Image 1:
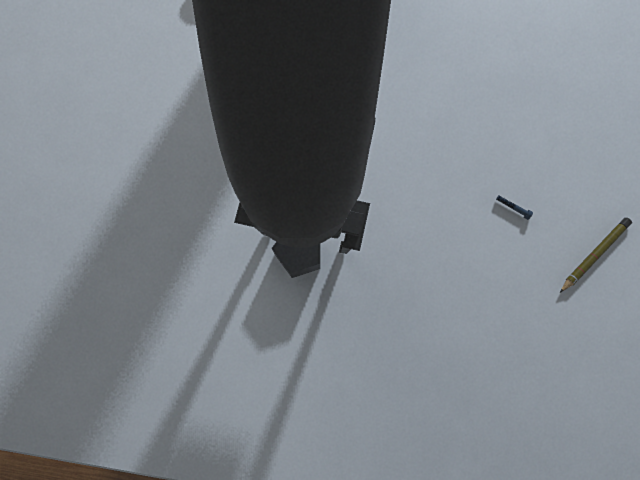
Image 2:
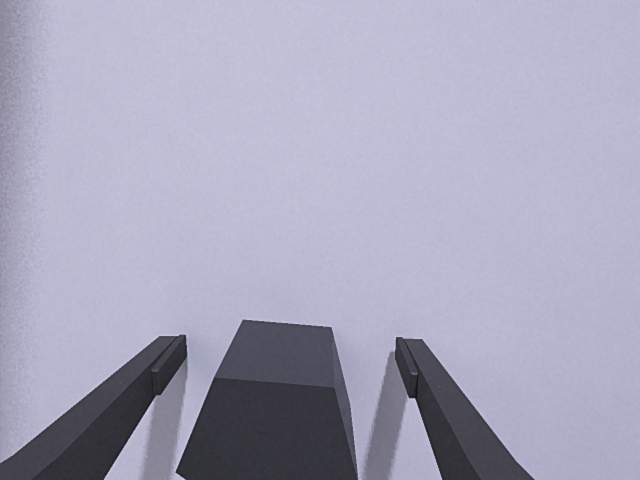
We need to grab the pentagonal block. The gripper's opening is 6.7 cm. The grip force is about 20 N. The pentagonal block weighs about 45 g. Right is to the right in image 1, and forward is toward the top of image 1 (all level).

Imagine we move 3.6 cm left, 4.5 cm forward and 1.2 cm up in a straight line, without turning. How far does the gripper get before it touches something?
All the way
